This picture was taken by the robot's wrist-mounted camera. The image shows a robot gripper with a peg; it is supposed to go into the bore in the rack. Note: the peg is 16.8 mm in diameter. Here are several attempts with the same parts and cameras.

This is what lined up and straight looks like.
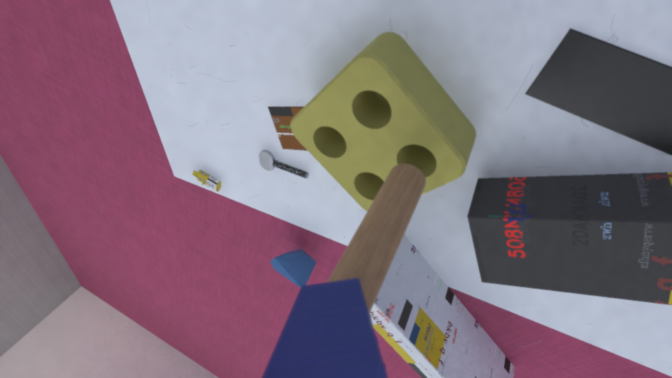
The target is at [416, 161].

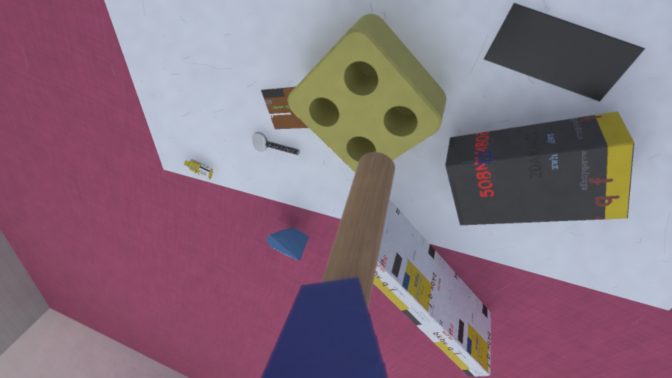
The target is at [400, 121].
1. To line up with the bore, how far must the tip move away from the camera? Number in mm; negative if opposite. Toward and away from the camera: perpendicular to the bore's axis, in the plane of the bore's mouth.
4.4
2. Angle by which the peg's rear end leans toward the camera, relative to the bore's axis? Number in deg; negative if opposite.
-2
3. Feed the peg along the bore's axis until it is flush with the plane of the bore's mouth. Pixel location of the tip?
[398, 113]

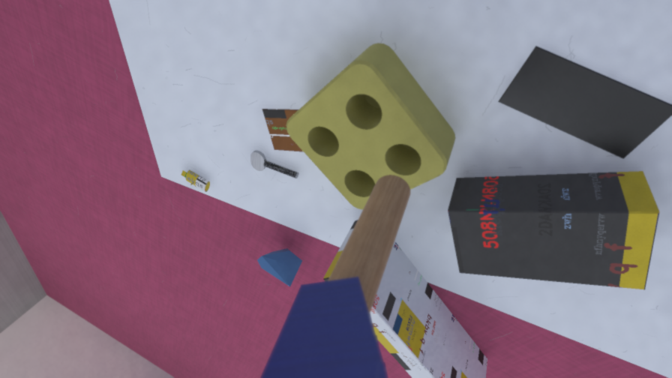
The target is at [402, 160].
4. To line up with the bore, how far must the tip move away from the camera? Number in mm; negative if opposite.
0.7
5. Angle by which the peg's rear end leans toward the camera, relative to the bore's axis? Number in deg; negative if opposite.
4
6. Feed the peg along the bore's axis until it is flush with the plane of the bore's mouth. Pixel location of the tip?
[406, 160]

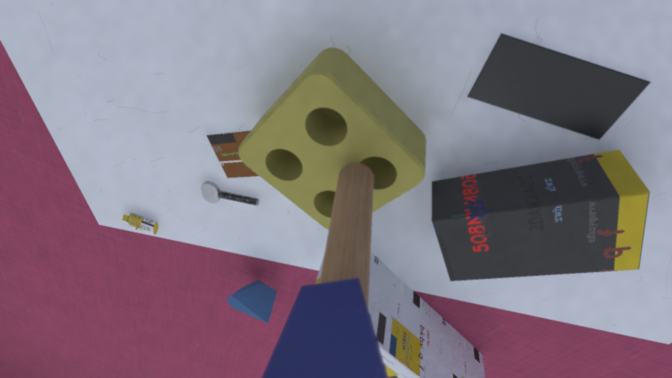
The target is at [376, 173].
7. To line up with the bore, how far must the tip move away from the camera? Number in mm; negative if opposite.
-2.7
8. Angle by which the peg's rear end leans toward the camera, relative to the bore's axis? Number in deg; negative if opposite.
2
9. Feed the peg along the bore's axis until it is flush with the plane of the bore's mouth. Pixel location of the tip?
[356, 173]

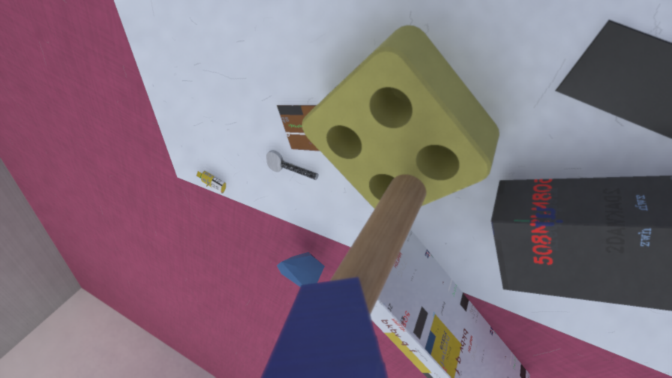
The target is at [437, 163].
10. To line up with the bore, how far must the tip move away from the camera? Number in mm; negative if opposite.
-12.9
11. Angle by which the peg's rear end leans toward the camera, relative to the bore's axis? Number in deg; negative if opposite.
4
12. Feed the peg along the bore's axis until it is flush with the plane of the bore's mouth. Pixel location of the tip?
[414, 177]

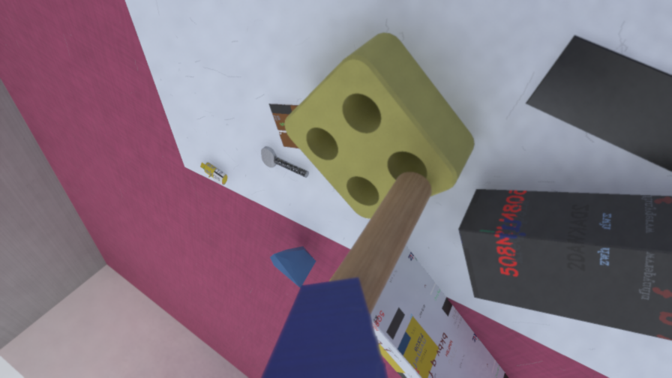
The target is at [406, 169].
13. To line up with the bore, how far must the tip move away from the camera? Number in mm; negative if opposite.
-3.5
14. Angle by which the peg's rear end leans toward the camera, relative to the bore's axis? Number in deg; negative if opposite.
4
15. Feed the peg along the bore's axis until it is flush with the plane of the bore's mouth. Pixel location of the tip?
[416, 182]

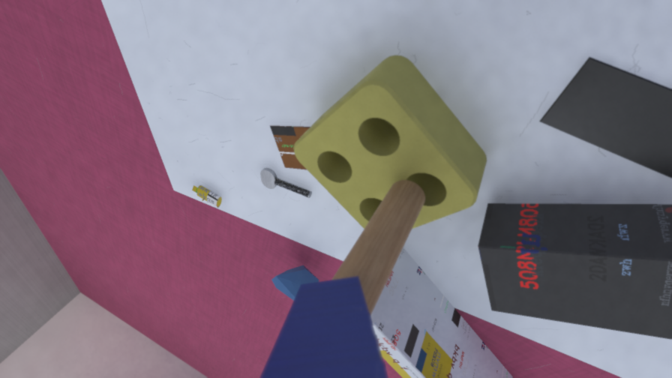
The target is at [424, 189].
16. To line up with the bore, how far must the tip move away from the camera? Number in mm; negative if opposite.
-5.3
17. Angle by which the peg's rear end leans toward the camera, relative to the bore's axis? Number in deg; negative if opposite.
6
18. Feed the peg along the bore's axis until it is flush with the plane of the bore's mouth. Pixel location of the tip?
[408, 192]
